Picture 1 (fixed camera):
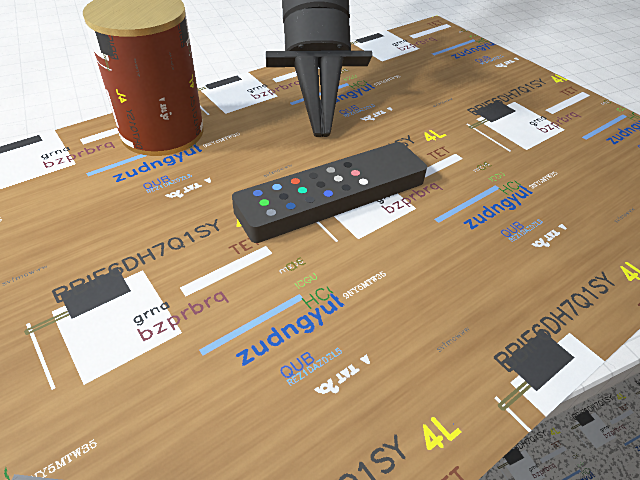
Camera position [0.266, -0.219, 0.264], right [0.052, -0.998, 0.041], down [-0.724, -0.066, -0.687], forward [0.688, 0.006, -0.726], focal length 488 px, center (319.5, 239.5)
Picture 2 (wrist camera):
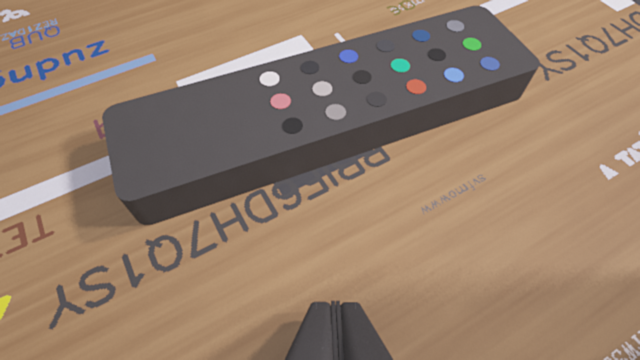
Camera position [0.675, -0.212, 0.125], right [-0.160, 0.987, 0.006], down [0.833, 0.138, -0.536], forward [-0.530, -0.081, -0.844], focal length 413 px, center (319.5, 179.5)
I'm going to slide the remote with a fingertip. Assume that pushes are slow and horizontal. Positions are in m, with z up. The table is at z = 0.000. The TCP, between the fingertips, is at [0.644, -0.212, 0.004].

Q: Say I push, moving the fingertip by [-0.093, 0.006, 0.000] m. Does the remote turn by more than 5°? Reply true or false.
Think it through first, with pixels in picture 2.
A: The push goes from [335, 316] to [382, 88].
In picture 2, it goes mostly up.
The center of mass is at [331, 102]. Projected to the push's height, it's at [331, 109].
The push's line passes right of the center of mass.
Pushing up, right of the center of mass, turns it counterclockwise.
Answer: true
